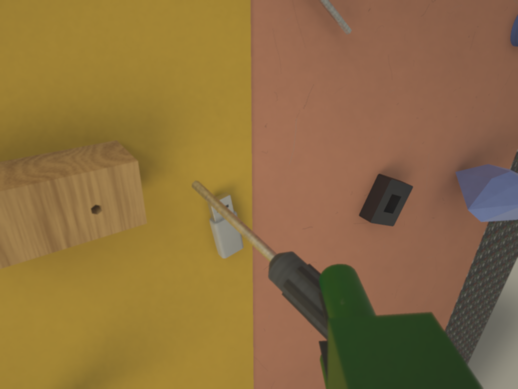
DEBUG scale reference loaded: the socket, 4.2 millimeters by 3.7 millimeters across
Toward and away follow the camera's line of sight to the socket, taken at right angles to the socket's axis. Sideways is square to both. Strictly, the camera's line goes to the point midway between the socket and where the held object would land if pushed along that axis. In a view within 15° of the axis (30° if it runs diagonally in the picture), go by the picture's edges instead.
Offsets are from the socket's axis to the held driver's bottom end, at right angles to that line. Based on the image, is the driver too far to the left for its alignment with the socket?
No
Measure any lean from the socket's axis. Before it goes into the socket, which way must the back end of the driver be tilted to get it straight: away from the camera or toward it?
The back end must be tilted 13.7° toward the camera.
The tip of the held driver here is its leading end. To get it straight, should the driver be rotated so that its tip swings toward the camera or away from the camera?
Away from the camera
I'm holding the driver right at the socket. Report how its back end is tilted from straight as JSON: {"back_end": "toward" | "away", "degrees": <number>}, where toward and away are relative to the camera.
{"back_end": "away", "degrees": 13.7}
